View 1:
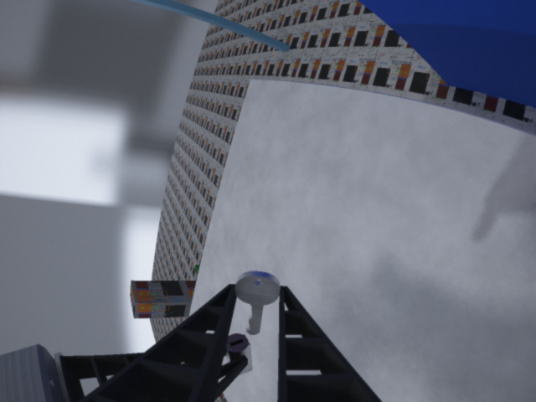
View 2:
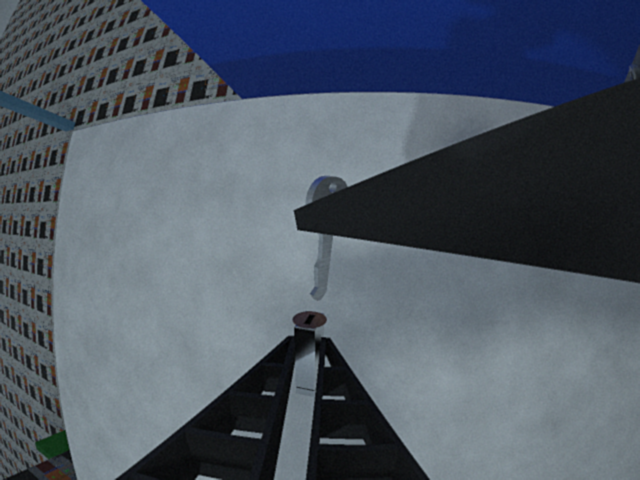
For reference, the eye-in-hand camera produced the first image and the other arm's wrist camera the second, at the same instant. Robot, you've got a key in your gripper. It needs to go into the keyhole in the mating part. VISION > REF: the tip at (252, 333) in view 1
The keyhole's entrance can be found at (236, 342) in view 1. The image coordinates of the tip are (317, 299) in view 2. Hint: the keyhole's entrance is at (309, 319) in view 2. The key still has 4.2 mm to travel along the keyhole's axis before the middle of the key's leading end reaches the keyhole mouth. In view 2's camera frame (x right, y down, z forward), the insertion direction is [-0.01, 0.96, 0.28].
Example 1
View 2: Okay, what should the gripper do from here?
Tilt the key's back end 5.4° to the left and 2.2° toward the viewer, pivoting on its tip. Roll it 29.0° anticlockwise, as seen from its back end. Move the key 3 mm to the left and 10 mm toward the viewer. Then push it straight in.

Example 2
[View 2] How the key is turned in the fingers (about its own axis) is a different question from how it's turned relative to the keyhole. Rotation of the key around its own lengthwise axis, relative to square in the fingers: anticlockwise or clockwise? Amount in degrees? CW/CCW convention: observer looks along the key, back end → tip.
clockwise, 0.1°

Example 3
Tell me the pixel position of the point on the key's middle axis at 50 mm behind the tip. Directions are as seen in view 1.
(259, 275)

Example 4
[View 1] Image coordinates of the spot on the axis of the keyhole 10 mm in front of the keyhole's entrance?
(235, 333)

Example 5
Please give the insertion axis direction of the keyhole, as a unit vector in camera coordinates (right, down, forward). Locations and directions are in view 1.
[0.00, 0.88, 0.47]

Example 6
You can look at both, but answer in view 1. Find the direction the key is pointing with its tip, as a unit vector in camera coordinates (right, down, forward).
[-0.10, 0.86, 0.51]

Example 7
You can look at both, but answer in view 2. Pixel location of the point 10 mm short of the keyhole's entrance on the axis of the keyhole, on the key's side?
(309, 297)

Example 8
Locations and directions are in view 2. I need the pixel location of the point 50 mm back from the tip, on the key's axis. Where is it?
(330, 179)

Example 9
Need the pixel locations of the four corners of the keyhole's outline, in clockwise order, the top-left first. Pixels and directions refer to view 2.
(309, 314), (315, 315), (309, 325), (303, 324)

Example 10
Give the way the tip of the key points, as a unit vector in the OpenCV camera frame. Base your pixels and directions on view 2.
[-0.10, 0.96, 0.24]

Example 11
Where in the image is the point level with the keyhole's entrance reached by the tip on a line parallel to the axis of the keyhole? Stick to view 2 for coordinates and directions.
(317, 308)

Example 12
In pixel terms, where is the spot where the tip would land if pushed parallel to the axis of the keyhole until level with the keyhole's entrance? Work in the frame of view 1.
(252, 337)
